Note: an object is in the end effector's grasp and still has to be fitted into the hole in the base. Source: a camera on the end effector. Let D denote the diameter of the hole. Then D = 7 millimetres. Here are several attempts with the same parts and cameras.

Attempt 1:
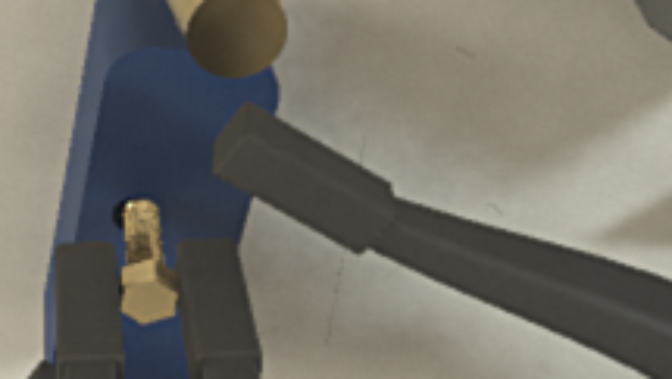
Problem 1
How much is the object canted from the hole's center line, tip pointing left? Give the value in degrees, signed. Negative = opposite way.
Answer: -1

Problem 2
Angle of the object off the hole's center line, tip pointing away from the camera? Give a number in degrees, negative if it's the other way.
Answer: -4
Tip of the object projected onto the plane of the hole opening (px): [141, 211]

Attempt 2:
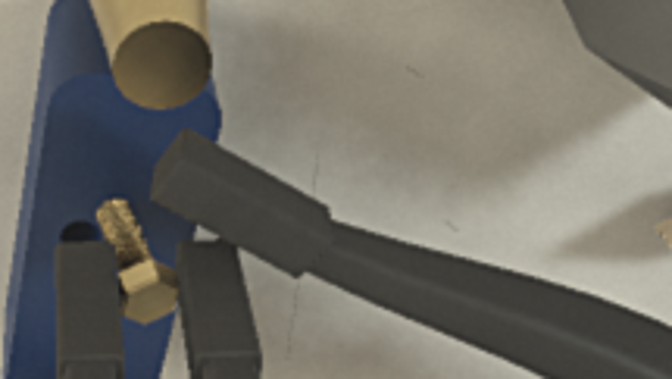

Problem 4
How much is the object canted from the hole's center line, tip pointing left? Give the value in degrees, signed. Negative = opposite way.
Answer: +13

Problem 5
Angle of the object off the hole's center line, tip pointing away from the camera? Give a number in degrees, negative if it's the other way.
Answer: -8
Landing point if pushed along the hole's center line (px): [112, 208]

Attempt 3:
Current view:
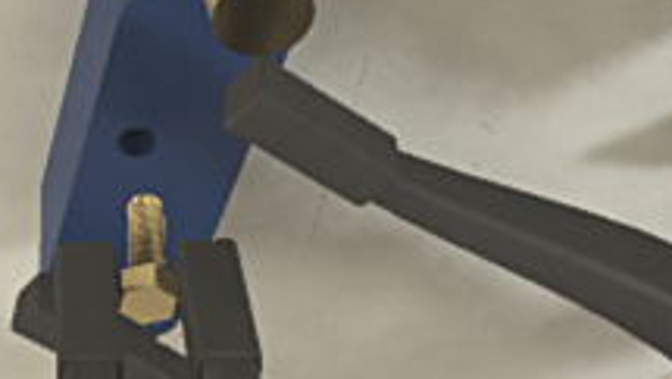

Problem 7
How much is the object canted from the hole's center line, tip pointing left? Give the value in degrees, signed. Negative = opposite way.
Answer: -2

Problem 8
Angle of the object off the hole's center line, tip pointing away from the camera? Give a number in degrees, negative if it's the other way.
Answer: 0
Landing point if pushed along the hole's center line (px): [141, 164]

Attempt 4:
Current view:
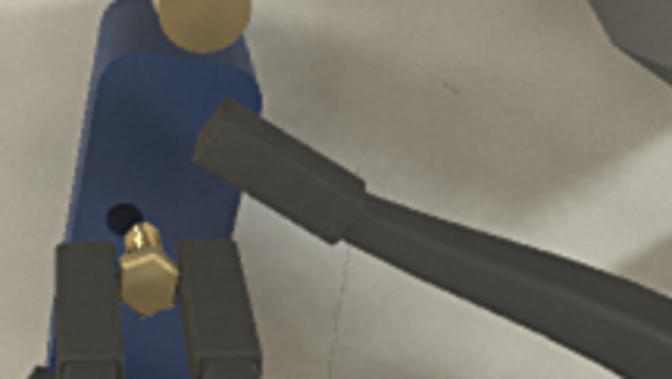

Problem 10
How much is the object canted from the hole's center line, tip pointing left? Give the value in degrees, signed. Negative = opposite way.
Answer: +1

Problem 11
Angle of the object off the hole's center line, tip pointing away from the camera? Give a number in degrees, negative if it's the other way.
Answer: +10
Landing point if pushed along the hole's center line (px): [142, 212]

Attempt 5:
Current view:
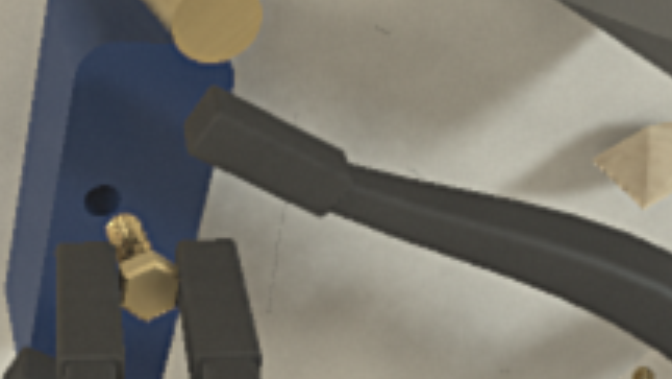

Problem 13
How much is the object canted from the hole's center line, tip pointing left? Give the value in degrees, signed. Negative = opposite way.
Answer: +2

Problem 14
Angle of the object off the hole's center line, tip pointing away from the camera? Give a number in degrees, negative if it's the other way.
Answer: +8
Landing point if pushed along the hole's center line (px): [109, 186]

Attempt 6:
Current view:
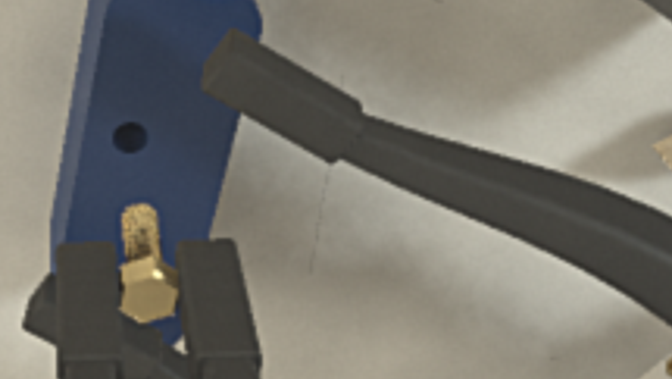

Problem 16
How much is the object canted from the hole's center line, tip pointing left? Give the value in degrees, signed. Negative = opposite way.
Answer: 0

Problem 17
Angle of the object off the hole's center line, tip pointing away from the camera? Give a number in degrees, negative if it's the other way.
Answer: 0
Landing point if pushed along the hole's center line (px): [130, 138]

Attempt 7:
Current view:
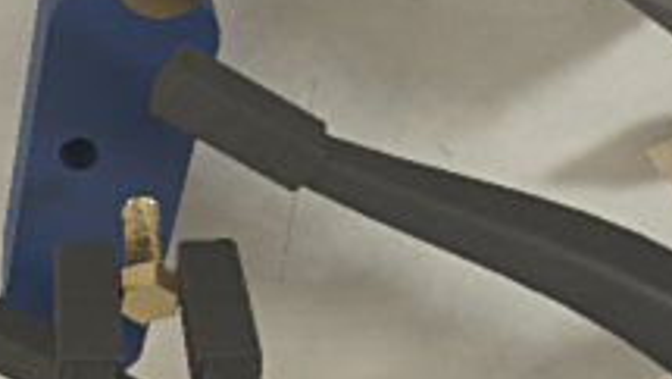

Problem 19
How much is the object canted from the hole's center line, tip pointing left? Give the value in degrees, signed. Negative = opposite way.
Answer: -1

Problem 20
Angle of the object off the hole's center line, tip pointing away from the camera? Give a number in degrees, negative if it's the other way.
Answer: -5
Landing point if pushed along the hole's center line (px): [136, 174]

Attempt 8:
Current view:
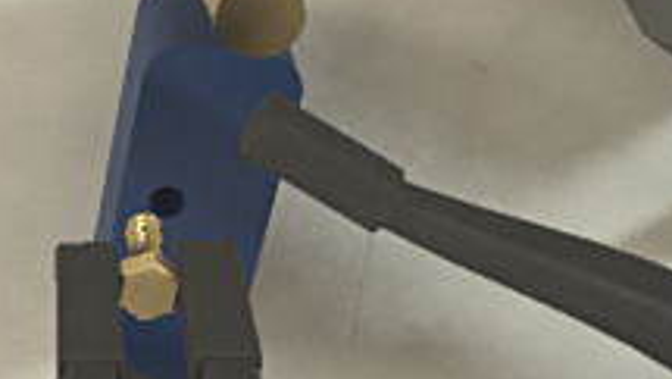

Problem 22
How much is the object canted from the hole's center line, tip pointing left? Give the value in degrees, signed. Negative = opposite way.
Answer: 0

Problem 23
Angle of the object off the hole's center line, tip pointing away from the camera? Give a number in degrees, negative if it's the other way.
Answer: +5
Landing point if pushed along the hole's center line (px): [140, 177]
